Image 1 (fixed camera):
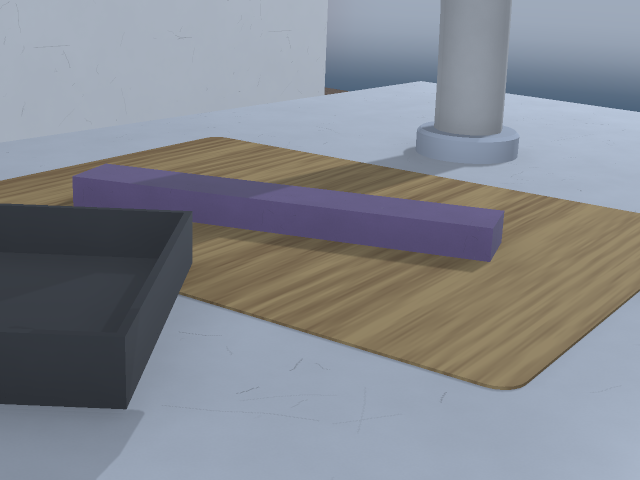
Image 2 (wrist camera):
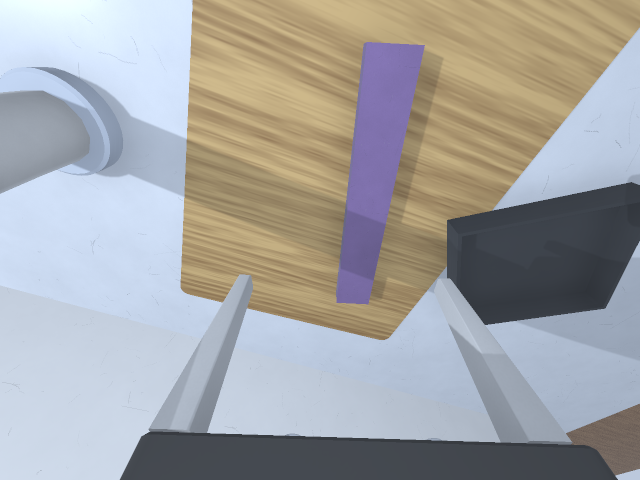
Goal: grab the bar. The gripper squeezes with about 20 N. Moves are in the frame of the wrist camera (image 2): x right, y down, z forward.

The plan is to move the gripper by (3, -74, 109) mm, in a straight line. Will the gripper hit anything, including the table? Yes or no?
No

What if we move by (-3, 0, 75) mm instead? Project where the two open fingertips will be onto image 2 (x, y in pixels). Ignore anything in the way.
(272, 266) and (390, 268)

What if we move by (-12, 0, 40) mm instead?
(250, 271) and (391, 274)
